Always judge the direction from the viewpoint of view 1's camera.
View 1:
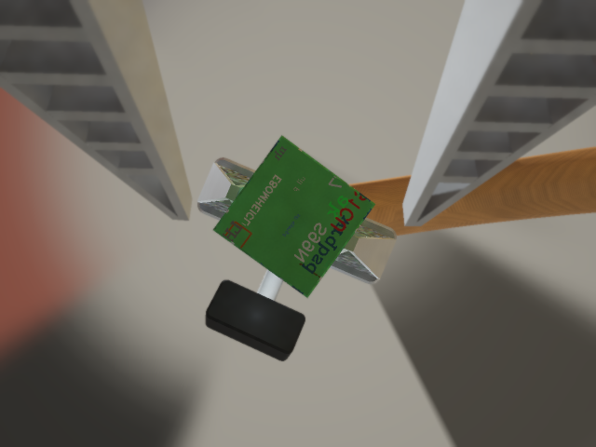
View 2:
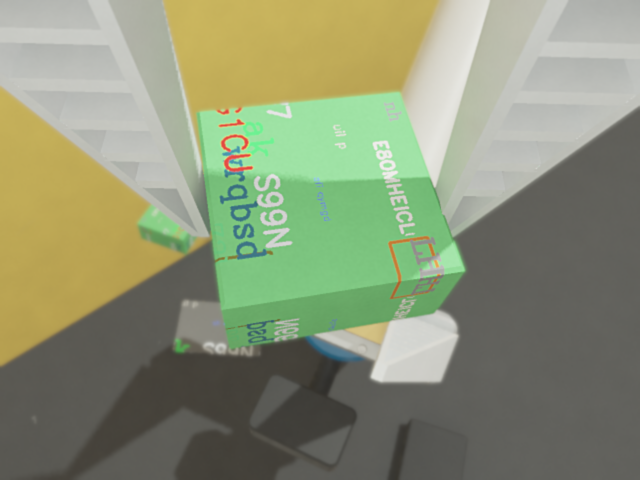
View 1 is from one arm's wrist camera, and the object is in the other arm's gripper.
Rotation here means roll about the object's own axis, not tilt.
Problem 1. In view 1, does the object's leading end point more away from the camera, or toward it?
toward
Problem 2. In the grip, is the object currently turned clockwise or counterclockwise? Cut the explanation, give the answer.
clockwise
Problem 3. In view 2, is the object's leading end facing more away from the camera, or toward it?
away
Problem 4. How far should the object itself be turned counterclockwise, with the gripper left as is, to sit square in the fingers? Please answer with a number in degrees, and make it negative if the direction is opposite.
13
